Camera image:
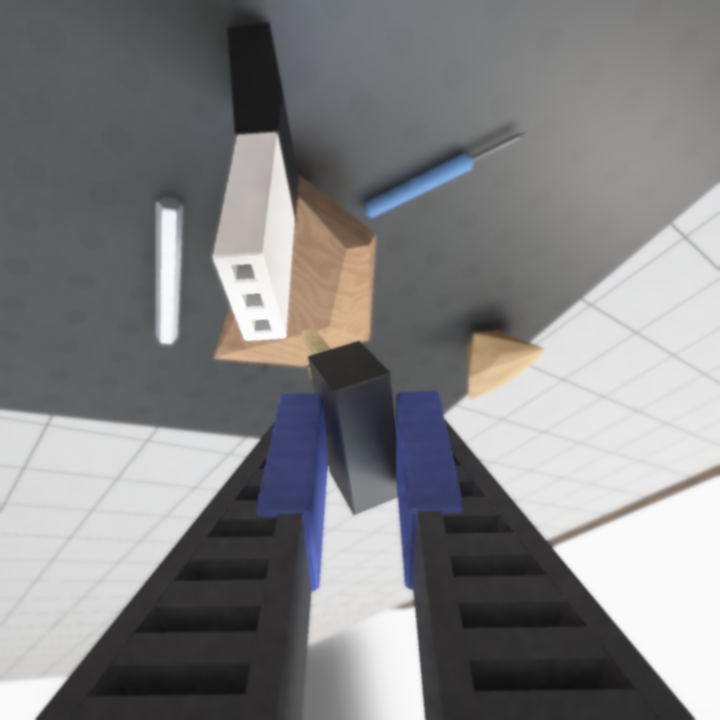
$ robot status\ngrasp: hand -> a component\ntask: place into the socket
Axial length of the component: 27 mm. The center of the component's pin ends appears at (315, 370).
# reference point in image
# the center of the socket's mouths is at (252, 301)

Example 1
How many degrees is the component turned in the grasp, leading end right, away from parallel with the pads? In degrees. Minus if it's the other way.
-23
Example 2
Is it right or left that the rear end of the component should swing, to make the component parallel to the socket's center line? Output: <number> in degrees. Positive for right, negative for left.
-17
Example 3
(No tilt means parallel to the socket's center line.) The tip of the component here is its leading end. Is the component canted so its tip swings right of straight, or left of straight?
Left
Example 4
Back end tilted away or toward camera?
toward
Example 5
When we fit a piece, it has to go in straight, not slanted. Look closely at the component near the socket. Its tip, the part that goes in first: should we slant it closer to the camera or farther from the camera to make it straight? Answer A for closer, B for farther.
A
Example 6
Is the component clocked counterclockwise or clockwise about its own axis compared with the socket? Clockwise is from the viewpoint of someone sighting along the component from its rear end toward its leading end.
Clockwise
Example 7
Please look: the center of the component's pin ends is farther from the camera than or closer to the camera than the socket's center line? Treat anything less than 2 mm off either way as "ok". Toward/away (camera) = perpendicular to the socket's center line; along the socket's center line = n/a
Farther
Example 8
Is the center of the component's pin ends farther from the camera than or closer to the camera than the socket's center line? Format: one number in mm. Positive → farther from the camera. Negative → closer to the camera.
2.8
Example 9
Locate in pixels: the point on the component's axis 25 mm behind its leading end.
(366, 442)
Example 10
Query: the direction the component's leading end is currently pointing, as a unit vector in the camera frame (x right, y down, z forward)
[-0.39, -0.44, 0.81]
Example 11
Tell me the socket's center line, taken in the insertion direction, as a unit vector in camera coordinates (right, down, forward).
[-0.03, -0.81, 0.59]
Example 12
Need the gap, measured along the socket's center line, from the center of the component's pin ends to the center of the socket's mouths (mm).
14.0 mm
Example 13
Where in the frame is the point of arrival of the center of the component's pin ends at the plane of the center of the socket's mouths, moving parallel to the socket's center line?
(316, 316)
